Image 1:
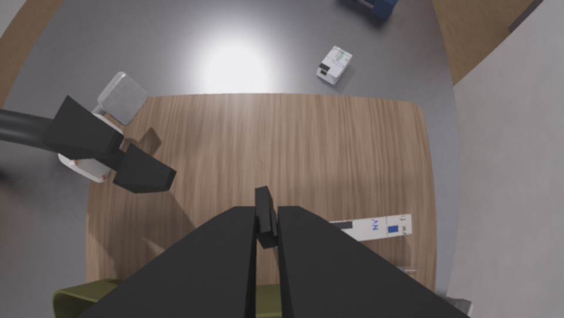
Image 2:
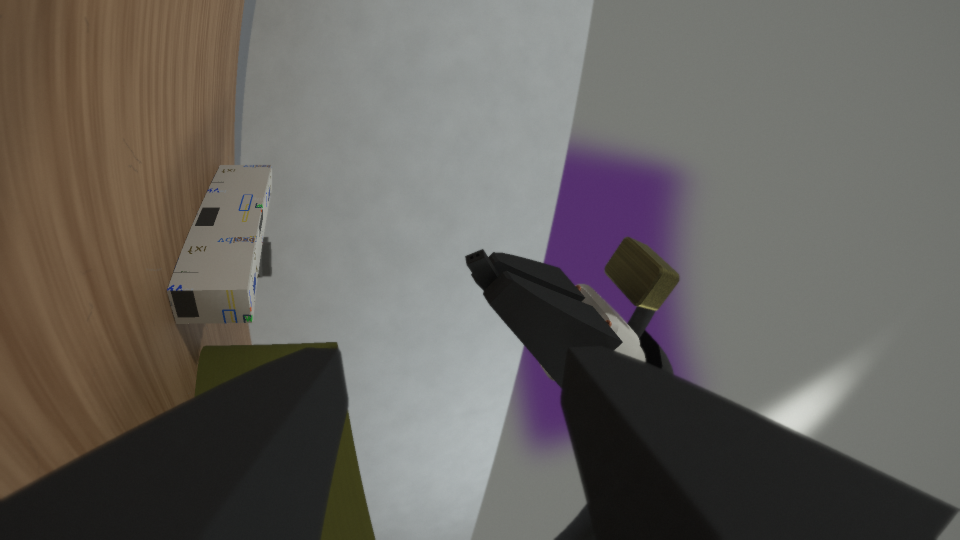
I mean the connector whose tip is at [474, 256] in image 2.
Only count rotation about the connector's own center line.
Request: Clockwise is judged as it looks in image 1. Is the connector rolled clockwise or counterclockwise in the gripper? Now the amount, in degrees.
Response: 16 deg counterclockwise
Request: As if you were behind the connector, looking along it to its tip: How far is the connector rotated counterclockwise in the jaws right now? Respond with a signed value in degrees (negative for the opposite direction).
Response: 16
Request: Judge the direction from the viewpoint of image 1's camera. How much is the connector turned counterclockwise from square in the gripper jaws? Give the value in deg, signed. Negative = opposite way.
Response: 16
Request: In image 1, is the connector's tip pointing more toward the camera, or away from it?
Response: away
